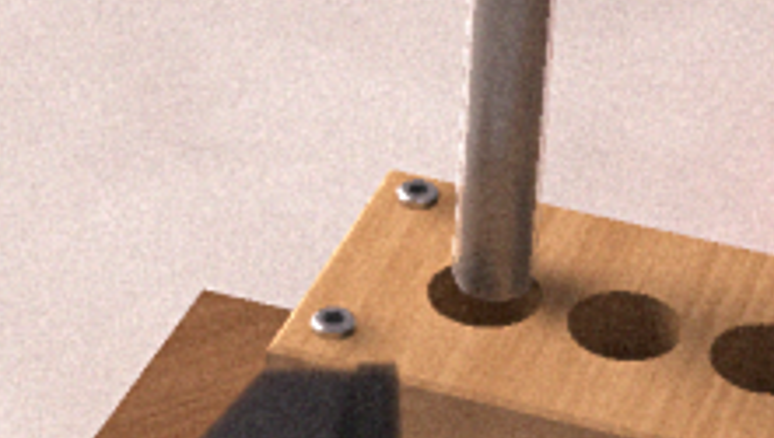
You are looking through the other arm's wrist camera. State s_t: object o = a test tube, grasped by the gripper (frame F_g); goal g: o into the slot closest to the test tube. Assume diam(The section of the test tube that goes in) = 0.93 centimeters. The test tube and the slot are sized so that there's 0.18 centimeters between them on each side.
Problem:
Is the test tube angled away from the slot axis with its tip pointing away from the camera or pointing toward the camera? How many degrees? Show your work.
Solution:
If it were straight, the test tube would be seen about 54° from end-on
It's seen about 55° from end-on
Its rear end leans 55 - 54 = 1° away from the camera, so its tip points toward the camera
Answer: 1° toward
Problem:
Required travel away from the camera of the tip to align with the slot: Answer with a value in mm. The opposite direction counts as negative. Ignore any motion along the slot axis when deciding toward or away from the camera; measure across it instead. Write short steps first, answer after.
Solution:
Tip at (494, 279), slot at (484, 293)
Gap along the axis ≈ 0.2 mm
Pushed straight in, it lands at (493, 280)
Its miss has a component of 12.7 px away from the camera
Scale that way ≈ 5.26 px/mm
Offset = 12.7 / 5.26 = 2.4 mm
Answer: -2.4
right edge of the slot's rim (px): (543, 296)
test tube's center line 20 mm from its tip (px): (503, 127)
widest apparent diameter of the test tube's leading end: 75 px
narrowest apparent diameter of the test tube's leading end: 43 px
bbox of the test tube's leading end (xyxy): [456, 258, 531, 301]
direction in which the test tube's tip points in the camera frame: [-0.09, 0.84, 0.53]
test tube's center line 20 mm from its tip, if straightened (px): (503, 128)
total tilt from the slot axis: 0°
